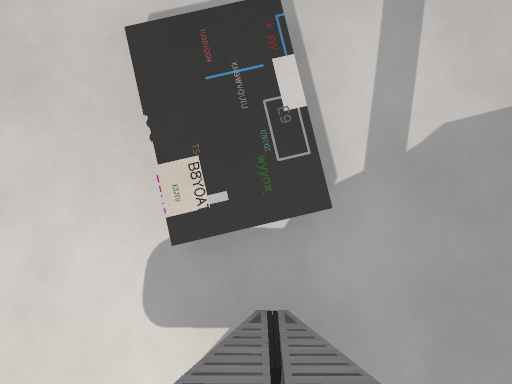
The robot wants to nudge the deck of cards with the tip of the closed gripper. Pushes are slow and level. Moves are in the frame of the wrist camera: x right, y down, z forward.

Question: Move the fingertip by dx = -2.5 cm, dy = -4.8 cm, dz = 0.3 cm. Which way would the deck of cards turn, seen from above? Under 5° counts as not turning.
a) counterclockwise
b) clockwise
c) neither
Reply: b

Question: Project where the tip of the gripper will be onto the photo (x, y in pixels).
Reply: [213, 209]

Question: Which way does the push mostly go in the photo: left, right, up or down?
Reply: up

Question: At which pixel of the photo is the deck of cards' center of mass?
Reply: [228, 122]

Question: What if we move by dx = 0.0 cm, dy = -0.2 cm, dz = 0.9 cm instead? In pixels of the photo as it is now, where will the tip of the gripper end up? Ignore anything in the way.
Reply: [270, 308]

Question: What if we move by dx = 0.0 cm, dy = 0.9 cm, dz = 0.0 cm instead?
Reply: [271, 343]

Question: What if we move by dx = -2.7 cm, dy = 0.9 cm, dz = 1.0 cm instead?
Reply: [210, 332]

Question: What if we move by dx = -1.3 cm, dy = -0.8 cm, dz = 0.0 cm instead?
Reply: [241, 303]
